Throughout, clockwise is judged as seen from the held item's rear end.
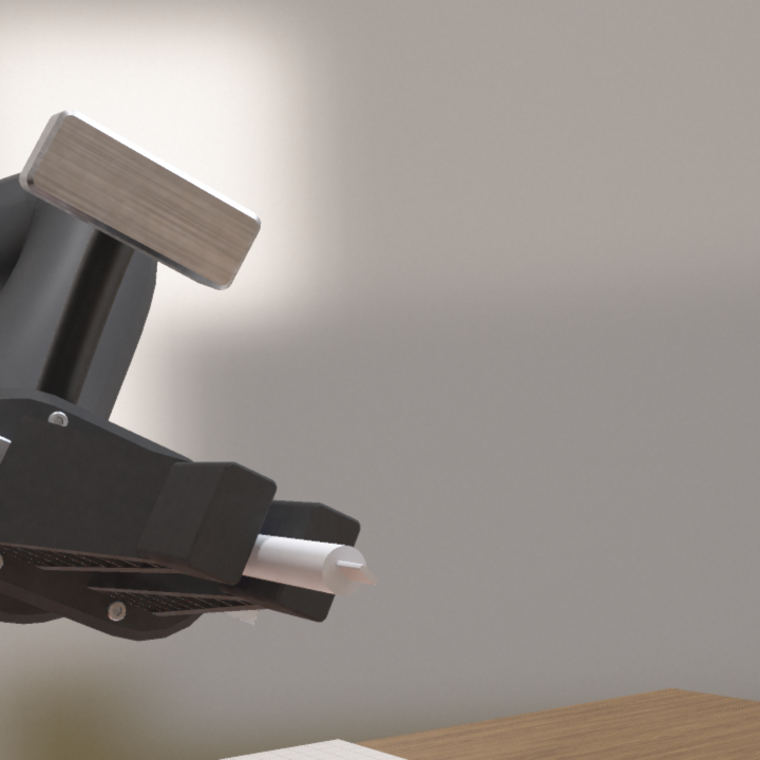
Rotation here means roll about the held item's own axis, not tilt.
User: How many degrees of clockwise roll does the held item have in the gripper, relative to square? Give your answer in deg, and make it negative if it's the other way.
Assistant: -18
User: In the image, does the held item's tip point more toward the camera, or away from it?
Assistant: Toward
